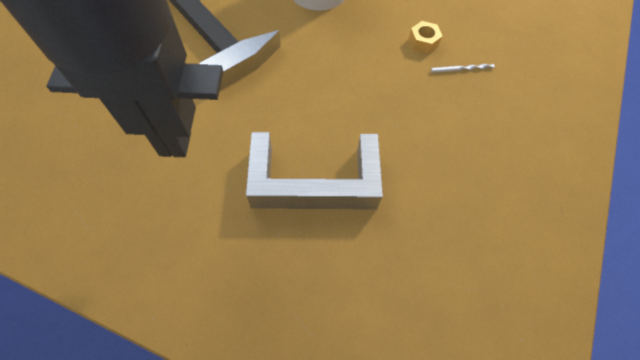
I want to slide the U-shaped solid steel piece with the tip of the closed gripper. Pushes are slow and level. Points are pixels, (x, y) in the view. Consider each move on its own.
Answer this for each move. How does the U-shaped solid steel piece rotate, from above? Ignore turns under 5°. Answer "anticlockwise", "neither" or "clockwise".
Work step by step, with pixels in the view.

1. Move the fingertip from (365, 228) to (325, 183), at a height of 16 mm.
Center of mass: (314, 180)
Looking along the push, its line passes 6 mm right of the center of mass.
Pushing on the right turns it counterclockwise.
Answer: anticlockwise

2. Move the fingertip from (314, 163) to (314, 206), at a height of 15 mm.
Center of mass: (314, 180)
The line of the push goes through the center of mass.
That leaves almost no lever to turn it.
Answer: neither

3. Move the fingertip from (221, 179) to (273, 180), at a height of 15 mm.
Center of mass: (314, 180)
Looking along the push, its line passes 1 mm right of the center of mass.
That leaves almost no lever to turn it.
Answer: neither

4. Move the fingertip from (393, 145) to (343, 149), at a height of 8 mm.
Center of mass: (314, 180)
Looking along the push, its line passes 36 mm right of the center of mass.
Pushing on the right turns it counterclockwise.
Answer: anticlockwise

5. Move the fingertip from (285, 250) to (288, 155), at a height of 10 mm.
Center of mass: (314, 180)
Looking along the push, its line passes 26 mm left of the center of mass.
Pushing on the left turns it clockwise.
Answer: clockwise
